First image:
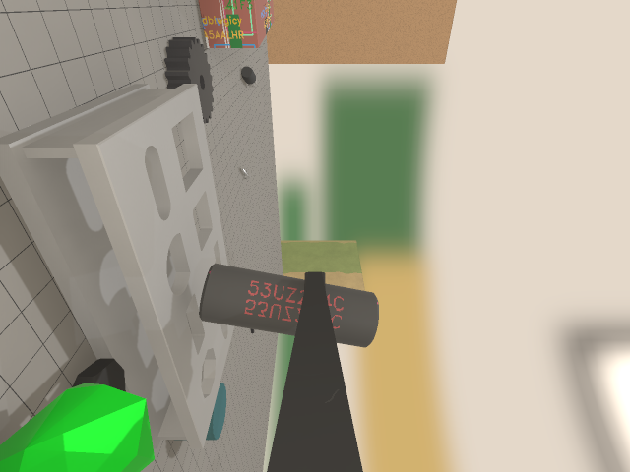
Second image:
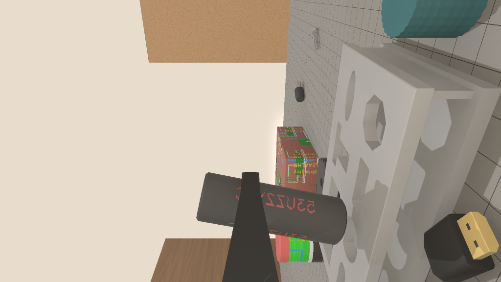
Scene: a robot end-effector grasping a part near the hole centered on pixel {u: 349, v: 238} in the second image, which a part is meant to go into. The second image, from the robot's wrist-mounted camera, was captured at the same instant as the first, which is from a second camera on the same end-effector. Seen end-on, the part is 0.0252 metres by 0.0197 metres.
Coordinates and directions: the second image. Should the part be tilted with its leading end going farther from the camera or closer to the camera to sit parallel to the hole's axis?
Closer
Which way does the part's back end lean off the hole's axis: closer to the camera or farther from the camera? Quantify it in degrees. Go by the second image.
10 deg closer
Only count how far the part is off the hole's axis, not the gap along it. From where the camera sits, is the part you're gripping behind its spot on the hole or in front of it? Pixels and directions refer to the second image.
In front
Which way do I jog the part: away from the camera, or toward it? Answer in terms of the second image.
away
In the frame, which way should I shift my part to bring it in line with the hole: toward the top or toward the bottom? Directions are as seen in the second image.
bottom
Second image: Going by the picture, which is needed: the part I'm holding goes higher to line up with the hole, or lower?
lower
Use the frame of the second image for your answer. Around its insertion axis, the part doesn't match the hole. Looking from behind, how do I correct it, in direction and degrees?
Counter-clockwise by 3°
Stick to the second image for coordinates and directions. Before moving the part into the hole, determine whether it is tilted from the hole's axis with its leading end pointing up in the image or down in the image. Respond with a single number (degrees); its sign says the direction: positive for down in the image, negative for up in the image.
9
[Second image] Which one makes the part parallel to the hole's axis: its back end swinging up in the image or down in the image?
Down
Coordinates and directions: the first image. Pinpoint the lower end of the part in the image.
(206, 291)
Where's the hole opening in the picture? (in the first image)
(180, 264)
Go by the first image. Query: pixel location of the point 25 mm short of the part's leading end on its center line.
(263, 301)
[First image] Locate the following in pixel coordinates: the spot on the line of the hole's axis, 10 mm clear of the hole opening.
(204, 264)
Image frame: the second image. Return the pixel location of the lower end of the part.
(337, 221)
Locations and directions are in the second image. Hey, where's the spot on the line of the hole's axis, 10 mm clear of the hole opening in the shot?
(331, 238)
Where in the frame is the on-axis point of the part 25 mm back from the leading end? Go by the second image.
(293, 212)
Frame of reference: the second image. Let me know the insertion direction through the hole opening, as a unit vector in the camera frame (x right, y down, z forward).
[1.00, 0.00, 0.00]
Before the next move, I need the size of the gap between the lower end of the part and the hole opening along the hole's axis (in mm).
9
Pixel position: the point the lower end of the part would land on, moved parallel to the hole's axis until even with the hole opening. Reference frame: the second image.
(353, 221)
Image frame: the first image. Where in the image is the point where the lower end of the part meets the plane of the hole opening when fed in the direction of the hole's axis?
(186, 291)
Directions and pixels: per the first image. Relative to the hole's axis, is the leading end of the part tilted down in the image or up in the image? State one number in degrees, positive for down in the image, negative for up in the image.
-10
